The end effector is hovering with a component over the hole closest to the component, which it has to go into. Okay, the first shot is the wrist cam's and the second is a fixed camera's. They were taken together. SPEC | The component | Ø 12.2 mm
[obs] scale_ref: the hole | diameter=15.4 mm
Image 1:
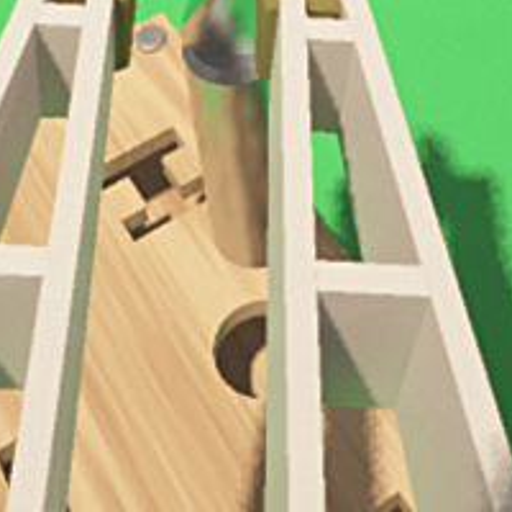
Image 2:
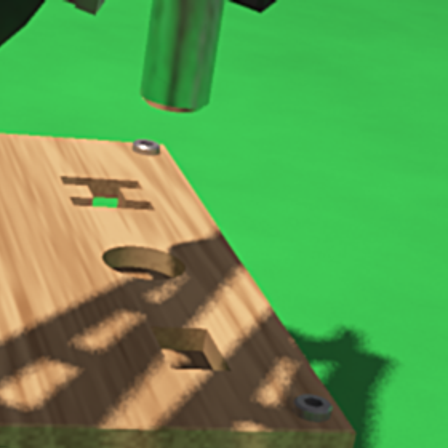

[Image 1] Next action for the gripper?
It's lined up and straight, so guide it straight in.
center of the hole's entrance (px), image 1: (263, 348)
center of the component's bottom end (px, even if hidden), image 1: (256, 232)
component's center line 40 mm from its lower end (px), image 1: (231, 38)
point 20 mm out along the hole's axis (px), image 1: (254, 274)
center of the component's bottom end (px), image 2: (173, 104)
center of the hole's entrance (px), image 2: (143, 262)
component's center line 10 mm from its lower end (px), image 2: (181, 47)
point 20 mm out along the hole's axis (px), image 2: (159, 157)
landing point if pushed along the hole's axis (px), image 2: (148, 263)
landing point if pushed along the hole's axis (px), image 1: (269, 348)
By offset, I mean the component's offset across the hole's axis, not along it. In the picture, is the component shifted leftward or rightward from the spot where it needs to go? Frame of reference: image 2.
It's shifted rightward.
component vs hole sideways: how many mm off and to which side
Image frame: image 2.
0.9 mm, right
